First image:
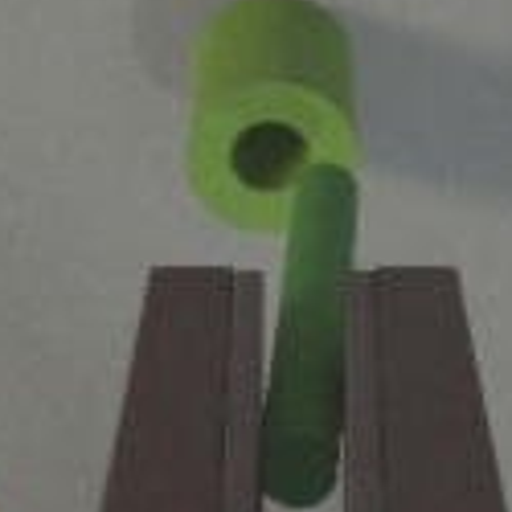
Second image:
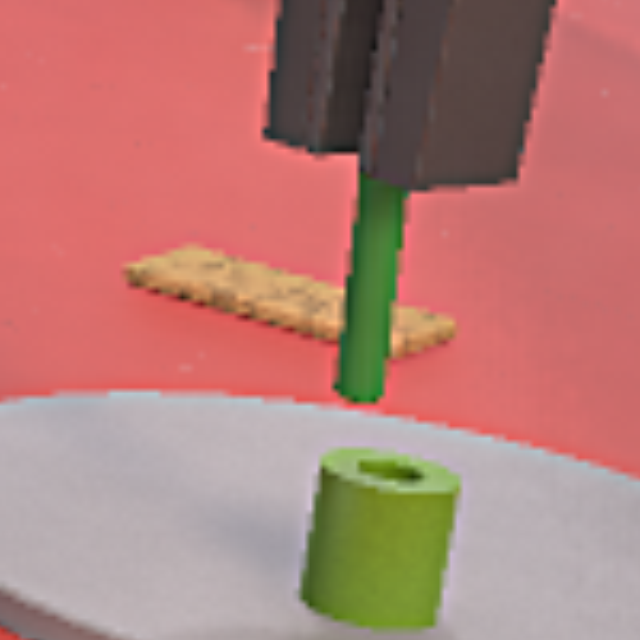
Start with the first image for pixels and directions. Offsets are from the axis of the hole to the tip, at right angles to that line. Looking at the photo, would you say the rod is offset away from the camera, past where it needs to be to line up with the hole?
No
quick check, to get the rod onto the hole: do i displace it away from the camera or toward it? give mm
away from the camera, 1.4 mm
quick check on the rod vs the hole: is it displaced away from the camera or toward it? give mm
toward the camera, 1.4 mm
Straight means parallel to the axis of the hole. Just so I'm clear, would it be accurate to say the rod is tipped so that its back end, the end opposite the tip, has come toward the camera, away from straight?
Yes
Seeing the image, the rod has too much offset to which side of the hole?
The right
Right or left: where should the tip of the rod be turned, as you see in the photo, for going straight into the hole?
left
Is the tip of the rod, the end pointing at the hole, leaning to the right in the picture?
Yes
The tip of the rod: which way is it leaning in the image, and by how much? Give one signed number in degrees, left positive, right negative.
-3.4°
